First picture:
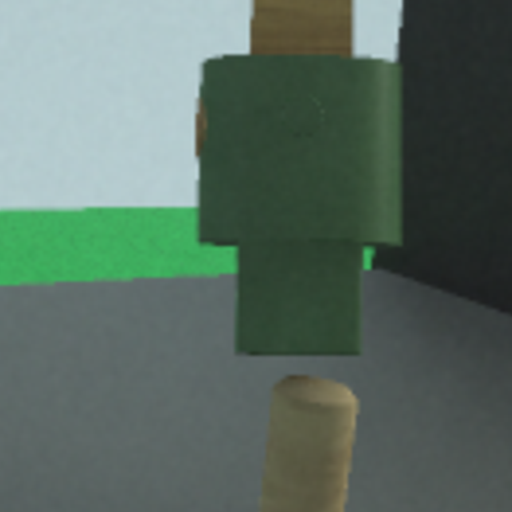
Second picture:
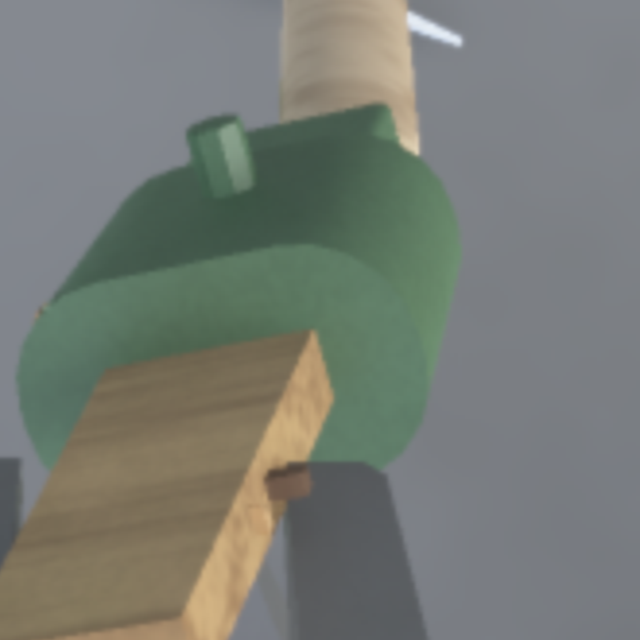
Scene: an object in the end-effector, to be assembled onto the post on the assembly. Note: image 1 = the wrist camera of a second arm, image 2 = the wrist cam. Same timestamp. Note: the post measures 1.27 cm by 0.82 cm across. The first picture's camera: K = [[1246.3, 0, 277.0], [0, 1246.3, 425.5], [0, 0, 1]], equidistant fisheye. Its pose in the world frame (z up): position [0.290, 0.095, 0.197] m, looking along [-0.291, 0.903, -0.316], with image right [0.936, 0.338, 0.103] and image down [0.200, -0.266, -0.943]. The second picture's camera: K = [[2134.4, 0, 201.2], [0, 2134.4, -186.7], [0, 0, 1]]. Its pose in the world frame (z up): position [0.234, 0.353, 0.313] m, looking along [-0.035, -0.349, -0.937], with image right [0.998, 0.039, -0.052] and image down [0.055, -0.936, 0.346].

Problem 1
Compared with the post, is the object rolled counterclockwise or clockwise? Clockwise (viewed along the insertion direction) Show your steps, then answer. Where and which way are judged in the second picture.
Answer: Across its leading end, its midline runs from [216, 210] to [408, 170]
Matched to the post, that would run from [212, 177] to [411, 203]
So it's rolled about 20° counterclockwise
Answer: counterclockwise
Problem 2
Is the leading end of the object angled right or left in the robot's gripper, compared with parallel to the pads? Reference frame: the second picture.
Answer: right
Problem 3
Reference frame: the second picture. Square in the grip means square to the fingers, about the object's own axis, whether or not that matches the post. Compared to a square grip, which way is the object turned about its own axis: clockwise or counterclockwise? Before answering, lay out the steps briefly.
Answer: Across its leading end, its midline runs from [216, 210] to [408, 170]
Square in the fingers, that would run from [212, 182] to [411, 199]
So it's rolled about 17° counterclockwise
Answer: counterclockwise
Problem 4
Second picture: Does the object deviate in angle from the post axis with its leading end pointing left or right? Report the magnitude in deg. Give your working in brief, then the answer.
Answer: Leading end at [311, 190]
50 mm back along its center line: [191, 438]
If it were straight, that would be at [307, 586]
The difference has a component of 113.8 px left
At about 15.55 px/mm, that's 113.8 / 15.55 = 7.3 mm
Its rear end leans asin(7.3 / 50) = 8° that way, so its leading end points right
Answer: right, 8°
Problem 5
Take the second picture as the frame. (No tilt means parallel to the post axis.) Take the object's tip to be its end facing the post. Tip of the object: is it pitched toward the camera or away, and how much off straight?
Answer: Away, 12°
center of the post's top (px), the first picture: [316, 381]
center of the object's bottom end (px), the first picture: [296, 354]
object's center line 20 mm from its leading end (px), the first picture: [299, 213]
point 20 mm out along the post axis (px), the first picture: [332, 244]
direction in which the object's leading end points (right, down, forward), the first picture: [-0.02, 1.00, 0.09]
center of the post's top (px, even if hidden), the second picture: [348, 169]
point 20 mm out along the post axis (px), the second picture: [352, 295]
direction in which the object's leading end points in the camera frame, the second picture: [0.20, -0.15, 0.97]
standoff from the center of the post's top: 3.6 mm
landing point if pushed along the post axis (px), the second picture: [311, 170]
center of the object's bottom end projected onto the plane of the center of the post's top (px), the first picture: [294, 378]
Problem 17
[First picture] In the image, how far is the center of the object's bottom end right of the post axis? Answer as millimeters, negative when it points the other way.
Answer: -3.2
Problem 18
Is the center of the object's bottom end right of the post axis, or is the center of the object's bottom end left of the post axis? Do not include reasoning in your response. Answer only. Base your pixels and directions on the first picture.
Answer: left
